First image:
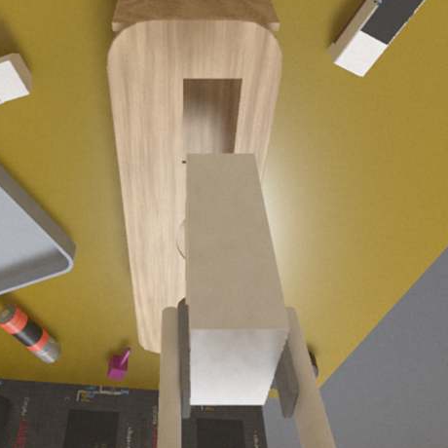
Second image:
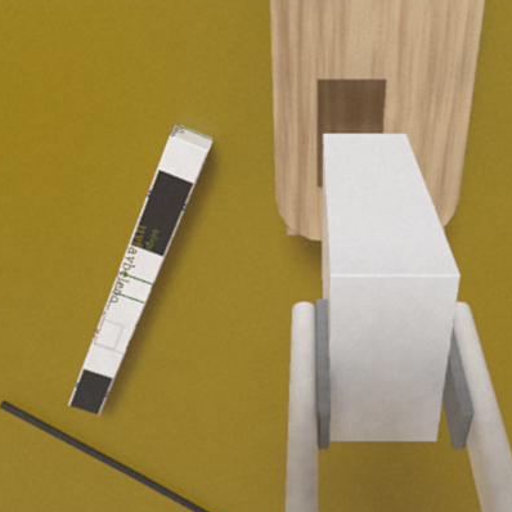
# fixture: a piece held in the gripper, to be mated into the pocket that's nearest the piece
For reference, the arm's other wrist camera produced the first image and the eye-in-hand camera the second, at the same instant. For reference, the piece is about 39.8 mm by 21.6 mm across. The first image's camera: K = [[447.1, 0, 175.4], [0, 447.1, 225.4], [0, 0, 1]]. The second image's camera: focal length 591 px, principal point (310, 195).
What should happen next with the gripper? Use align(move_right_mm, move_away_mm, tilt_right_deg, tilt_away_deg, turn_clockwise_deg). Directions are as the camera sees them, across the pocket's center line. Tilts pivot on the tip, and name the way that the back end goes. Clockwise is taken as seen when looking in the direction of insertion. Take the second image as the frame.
align(-0.3, -0.1, 0, 0, 0)
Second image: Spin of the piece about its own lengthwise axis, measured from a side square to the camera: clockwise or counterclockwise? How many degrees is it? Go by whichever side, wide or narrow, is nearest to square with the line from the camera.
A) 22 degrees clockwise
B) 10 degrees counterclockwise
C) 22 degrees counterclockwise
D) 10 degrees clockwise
D
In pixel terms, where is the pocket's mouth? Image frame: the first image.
(210, 124)
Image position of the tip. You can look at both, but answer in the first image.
(216, 199)
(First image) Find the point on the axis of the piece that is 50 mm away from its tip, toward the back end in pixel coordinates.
(227, 324)
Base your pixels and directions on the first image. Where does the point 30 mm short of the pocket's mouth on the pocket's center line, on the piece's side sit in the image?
(214, 168)
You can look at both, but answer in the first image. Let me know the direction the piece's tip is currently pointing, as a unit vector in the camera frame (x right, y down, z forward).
[0.00, -0.72, 0.70]
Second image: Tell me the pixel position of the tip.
(361, 200)
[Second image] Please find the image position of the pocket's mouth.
(350, 136)
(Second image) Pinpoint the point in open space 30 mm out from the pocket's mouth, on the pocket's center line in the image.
(356, 174)
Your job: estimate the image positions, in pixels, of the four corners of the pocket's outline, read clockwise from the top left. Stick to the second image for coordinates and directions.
(317, 78), (386, 78), (380, 189), (316, 189)
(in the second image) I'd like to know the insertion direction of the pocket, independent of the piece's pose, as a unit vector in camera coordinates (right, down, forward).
[0.00, -0.46, 0.89]
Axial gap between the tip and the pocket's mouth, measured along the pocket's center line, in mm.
47.2 mm
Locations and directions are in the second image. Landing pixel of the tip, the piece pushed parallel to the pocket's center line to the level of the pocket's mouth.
(351, 136)
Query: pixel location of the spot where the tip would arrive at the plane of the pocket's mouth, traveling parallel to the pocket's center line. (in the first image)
(209, 124)
